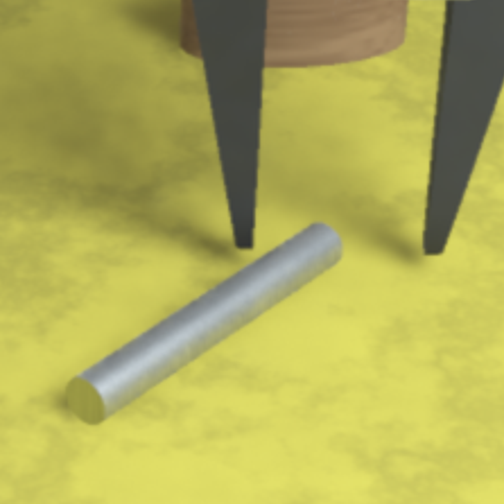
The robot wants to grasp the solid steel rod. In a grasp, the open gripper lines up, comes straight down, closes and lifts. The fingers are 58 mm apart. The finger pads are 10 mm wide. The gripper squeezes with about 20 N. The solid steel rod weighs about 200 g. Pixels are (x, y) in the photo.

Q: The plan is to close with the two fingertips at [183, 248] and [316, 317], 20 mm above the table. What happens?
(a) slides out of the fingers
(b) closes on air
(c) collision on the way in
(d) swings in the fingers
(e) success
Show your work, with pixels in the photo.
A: Way in: clear.
Between the pads: nothing. They close 4 mm short of it.
Answer: b
